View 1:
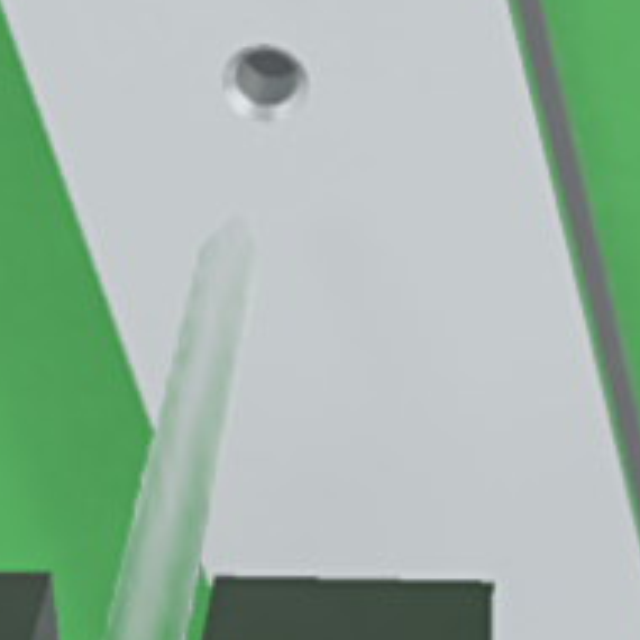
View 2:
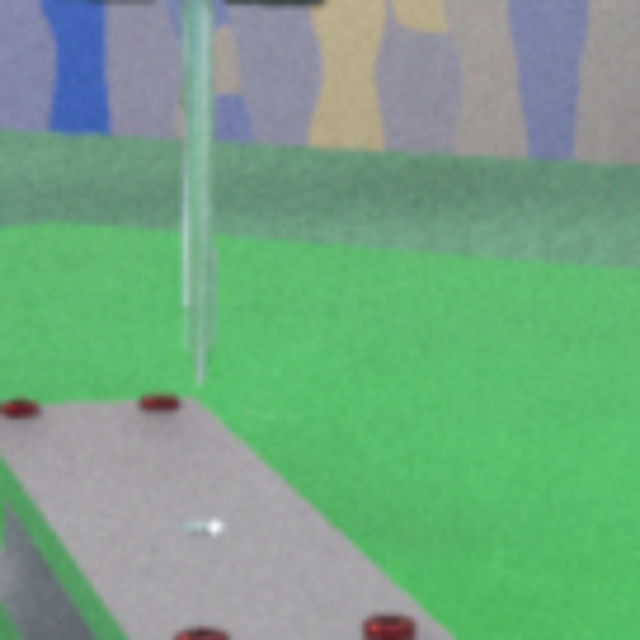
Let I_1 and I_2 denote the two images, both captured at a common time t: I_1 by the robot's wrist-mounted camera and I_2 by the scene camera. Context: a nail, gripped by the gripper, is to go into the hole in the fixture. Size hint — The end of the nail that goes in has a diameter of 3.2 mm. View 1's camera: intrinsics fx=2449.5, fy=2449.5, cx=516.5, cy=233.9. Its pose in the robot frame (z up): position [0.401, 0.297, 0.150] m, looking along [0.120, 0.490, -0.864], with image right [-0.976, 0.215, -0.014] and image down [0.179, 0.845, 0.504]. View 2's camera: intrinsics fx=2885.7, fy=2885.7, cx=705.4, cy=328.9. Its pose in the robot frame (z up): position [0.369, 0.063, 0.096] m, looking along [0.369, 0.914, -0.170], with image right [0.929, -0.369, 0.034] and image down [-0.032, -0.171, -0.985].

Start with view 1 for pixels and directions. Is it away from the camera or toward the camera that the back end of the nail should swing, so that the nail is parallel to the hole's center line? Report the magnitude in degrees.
away, 3°
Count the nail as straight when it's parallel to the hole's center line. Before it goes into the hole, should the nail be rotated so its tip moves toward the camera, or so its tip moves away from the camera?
It should be rotated so its tip moves toward the camera.
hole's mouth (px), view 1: (265, 83)
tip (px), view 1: (237, 218)
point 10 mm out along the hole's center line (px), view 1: (246, 165)
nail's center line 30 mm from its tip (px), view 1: (165, 542)
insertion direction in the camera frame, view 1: [0.01, -0.50, 0.86]
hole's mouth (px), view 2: (201, 527)
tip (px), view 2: (201, 383)
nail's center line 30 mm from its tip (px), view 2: (198, 97)
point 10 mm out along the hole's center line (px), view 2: (201, 434)
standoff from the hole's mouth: 15.4 mm
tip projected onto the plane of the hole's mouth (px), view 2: (200, 527)
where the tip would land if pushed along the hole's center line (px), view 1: (267, 86)
